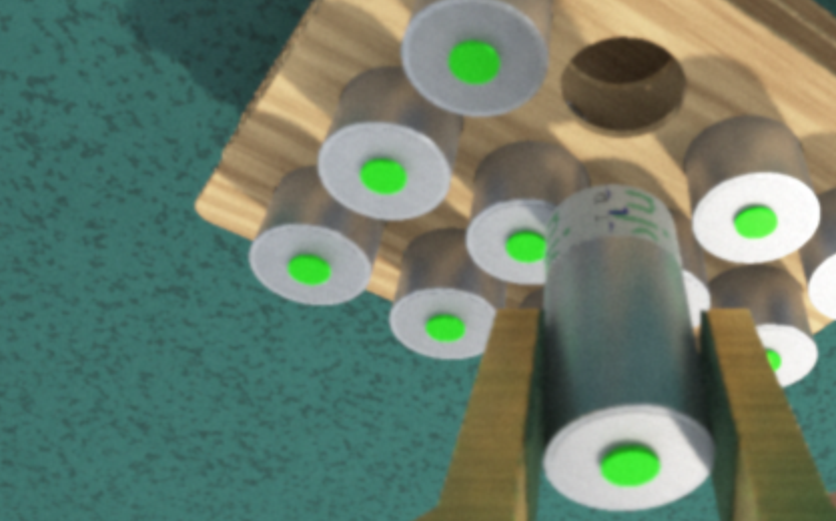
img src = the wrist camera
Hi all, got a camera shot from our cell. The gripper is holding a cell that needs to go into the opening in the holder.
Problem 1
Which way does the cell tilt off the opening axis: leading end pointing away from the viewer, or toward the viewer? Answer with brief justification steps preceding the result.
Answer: If it were straight, the cell would be seen about 47° from end-on
It's seen about 42° from end-on
Its tail end leans 47 - 42 = 5° toward the viewer, so its leading end points away from the viewer
Answer: Away
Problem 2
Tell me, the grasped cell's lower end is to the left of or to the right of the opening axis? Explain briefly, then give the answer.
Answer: Leading end at (609, 234), opening at (623, 89)
Gap along the axis ≈ 23.1 mm
Pushed straight in, it lands at (608, 157)
Its miss has a component of 17.2 px to the left
Scale that way ≈ 4.64 px/mm
Offset = 17.2 / 4.64 = 3.7 mm
Answer: Left
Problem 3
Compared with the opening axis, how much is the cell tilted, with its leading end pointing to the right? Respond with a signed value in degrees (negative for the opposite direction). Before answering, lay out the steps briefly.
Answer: Leading end at (609, 234)
50 mm back along its center line: (630, 462)
If it were straight, that would be at (614, 477)
The difference has a component of 15.8 px to the right
At about 6.64 px/mm, that's 15.8 / 6.64 = 2.4 mm
Its tail end leans asin(2.4 / 50) = 3° that way, so its leading end points to the left
Answer: -3
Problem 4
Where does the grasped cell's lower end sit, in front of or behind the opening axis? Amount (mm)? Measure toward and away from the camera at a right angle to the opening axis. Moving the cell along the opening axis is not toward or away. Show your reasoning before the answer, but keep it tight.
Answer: Leading end at (609, 234), opening at (623, 89)
Gap along the axis ≈ 23.1 mm
Pushed straight in, it lands at (608, 157)
Its miss has a component of 67.1 px away from the viewer
Scale that way ≈ 3.59 px/mm
Offset = 67.1 / 3.59 = 18.7 mm
Answer: Behind, 18.7 mm
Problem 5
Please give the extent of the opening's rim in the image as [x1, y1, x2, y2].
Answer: [559, 36, 686, 138]
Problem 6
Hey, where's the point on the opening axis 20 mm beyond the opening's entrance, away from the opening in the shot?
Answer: (626, 152)
